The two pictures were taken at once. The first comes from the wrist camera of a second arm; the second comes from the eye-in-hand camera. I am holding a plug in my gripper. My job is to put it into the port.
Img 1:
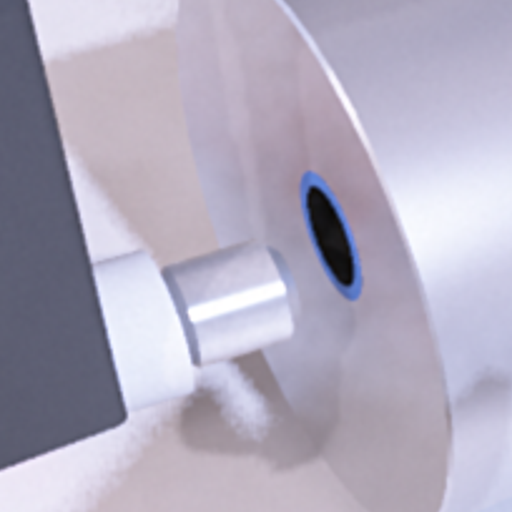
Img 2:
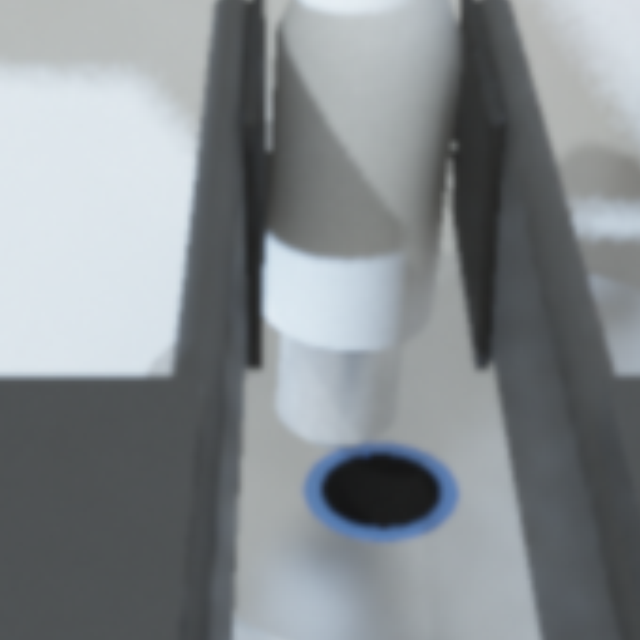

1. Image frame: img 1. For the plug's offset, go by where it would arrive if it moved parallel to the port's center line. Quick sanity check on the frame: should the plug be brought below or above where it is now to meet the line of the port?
Above
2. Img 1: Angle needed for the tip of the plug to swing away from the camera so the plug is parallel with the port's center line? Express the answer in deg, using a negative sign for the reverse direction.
2.6
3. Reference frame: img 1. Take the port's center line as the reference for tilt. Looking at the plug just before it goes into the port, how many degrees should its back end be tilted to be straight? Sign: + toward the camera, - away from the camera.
+2.6°
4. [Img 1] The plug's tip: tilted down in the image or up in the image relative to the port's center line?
down
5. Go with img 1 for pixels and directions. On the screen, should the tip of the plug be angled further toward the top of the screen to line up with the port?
Yes
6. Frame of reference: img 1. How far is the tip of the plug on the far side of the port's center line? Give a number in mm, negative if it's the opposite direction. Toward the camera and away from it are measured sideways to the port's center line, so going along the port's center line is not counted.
-3
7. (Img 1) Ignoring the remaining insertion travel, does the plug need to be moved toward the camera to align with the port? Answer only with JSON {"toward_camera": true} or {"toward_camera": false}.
{"toward_camera": false}
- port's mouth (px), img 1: (330, 236)
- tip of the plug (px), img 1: (286, 284)
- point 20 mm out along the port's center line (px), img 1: (166, 294)
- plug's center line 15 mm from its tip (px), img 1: (156, 324)
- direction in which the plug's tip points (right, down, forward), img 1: [0.87, -0.34, 0.36]
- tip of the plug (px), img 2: (335, 422)
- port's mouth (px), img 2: (381, 490)
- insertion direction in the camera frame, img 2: [0.00, 0.89, 0.46]
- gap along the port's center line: 8 mm
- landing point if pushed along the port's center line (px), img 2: (334, 486)
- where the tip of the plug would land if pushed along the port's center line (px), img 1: (349, 262)
